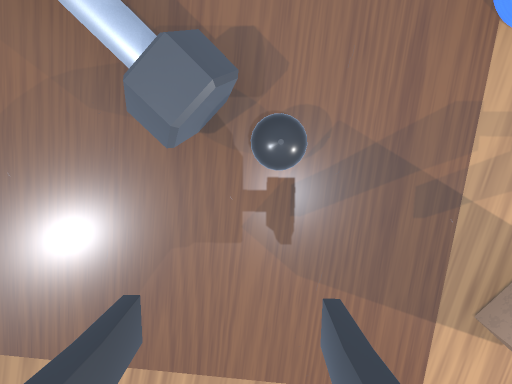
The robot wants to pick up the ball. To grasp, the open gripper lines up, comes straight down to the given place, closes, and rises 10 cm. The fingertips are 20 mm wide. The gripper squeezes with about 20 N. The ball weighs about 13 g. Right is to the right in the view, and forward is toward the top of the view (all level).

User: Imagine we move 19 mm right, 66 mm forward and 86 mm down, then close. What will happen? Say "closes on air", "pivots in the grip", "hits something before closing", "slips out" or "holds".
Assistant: holds
